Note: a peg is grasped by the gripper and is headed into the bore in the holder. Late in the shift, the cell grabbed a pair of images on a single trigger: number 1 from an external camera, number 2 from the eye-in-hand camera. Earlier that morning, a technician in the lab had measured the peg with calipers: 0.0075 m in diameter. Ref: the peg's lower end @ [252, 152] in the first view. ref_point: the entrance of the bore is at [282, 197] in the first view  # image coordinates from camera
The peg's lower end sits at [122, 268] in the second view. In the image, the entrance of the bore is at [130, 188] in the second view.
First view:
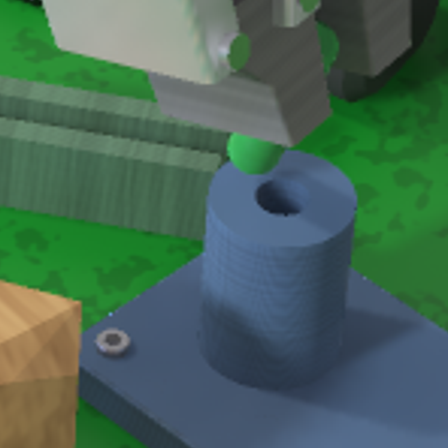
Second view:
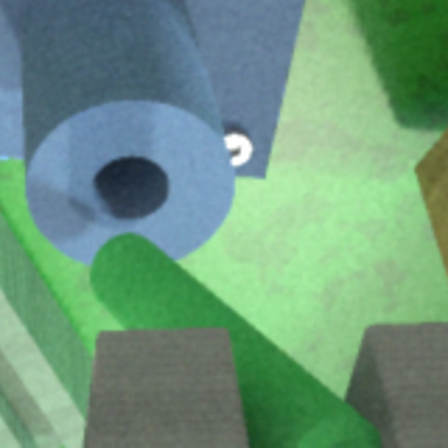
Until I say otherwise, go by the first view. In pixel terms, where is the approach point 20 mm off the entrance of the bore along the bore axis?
[293, 84]

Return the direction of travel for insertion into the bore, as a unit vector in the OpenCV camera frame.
[-0.07, 0.83, 0.56]

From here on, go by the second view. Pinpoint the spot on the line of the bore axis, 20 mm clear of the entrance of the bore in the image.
[157, 356]

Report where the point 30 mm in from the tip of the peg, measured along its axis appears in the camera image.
[282, 419]

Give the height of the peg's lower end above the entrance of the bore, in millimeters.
3.9 mm

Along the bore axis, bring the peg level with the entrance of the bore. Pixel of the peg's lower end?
[118, 239]

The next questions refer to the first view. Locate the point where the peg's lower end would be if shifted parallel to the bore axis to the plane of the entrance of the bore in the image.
[250, 173]

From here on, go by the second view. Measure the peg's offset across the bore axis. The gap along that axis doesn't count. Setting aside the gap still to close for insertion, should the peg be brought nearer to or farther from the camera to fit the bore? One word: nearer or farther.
nearer

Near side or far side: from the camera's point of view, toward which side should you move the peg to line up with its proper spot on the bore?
Near side

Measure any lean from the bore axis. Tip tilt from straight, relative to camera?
21° away from the camera.

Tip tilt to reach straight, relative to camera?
21° toward the camera.

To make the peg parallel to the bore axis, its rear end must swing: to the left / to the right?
Left

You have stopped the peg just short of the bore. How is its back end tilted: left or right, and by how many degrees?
Right, 19°

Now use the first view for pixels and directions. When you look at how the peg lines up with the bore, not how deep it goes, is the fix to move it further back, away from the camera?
No

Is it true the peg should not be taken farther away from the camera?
Yes
